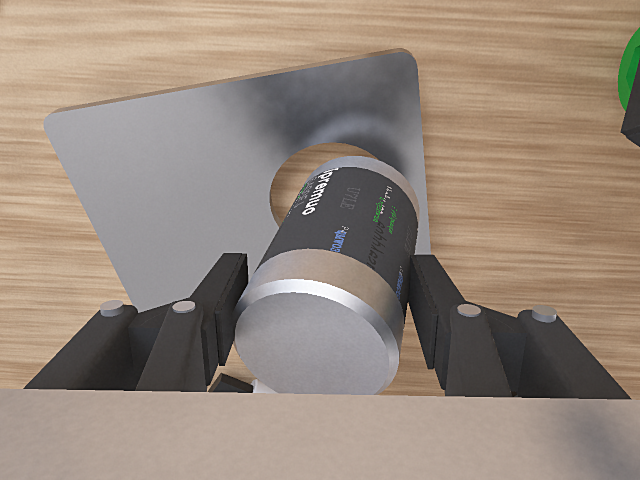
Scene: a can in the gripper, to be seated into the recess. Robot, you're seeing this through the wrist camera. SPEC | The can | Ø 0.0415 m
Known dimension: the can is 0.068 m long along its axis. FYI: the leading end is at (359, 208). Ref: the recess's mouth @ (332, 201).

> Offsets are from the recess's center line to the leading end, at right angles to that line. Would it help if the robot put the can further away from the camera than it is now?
Yes
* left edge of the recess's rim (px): (269, 203)
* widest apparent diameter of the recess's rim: 126 px
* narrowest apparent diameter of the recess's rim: 110 px
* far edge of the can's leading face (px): (359, 253)
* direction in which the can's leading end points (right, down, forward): [0.23, -0.55, 0.80]
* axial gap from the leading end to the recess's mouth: 9.3 mm
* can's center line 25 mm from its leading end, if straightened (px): (362, 250)
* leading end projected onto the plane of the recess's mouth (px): (358, 195)
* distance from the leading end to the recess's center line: 9.6 mm
